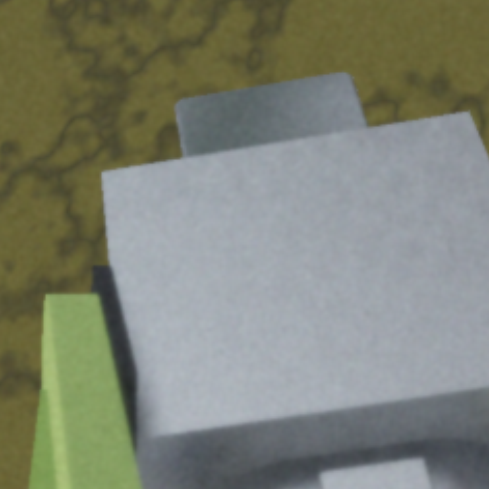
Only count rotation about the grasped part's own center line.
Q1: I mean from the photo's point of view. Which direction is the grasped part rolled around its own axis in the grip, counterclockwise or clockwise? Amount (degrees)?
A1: counterclockwise, 11.9°
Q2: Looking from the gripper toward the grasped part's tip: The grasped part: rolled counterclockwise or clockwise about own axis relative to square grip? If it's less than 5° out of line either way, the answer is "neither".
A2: counterclockwise
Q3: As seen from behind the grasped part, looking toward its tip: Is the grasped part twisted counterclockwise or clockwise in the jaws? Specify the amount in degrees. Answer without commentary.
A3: counterclockwise, 11.9°
